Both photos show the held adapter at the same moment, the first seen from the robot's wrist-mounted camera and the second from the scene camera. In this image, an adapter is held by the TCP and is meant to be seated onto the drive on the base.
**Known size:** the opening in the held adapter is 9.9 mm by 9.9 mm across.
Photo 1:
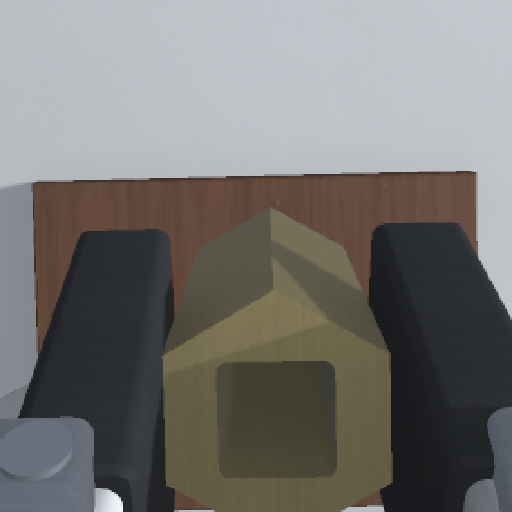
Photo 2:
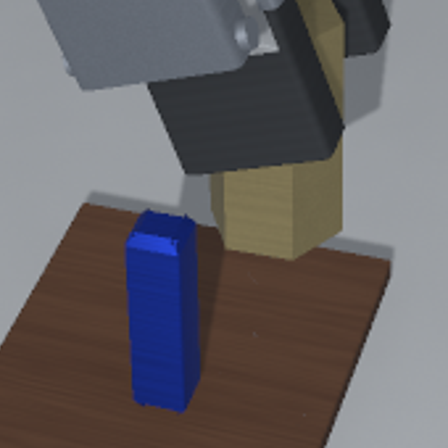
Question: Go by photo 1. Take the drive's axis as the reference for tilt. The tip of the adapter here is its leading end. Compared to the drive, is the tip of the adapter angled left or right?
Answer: Right.

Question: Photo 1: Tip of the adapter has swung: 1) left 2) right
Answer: 2

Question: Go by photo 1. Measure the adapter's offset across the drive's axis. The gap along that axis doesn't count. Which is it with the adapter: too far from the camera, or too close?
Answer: Too close to the camera, 19 mm.

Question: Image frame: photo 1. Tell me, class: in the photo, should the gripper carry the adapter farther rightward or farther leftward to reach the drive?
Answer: It should carry it farther rightward.

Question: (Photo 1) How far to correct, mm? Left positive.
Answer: -2 mm
